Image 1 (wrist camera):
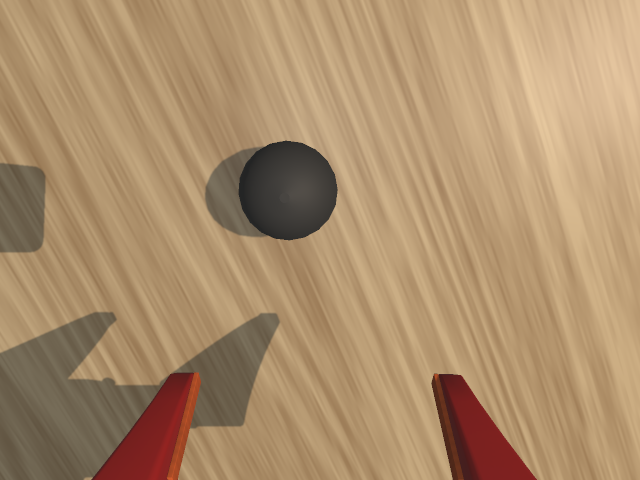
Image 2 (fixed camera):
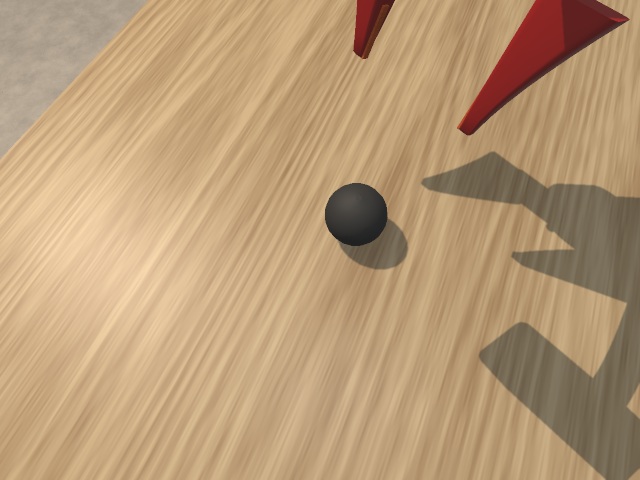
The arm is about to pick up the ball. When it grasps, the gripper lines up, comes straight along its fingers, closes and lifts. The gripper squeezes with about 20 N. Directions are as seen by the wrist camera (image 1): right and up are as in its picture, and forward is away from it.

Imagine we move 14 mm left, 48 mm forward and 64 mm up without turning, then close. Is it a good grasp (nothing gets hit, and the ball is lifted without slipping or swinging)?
Yes.

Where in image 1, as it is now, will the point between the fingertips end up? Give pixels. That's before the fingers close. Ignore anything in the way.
(281, 174)
